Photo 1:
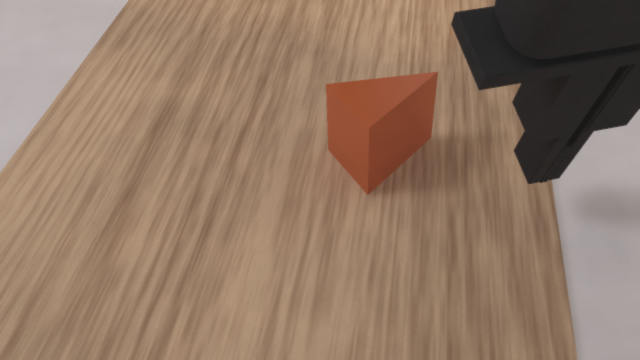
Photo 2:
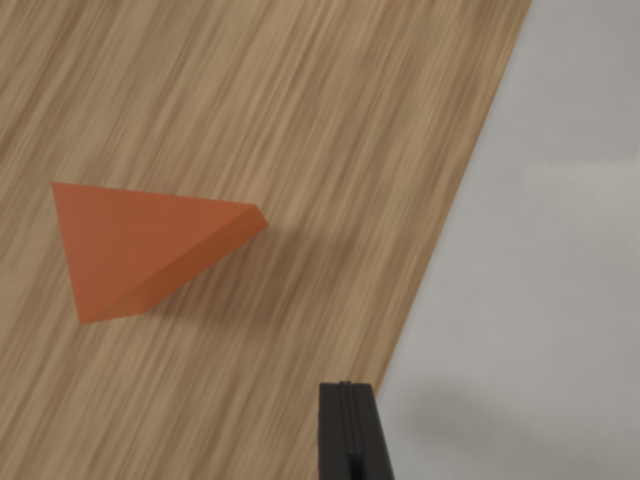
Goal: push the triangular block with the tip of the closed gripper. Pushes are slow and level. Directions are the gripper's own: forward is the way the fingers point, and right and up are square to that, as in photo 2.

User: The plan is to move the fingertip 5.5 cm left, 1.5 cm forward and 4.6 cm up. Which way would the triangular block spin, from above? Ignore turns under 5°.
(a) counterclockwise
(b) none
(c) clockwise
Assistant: a

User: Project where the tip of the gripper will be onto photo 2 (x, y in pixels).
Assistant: (144, 218)
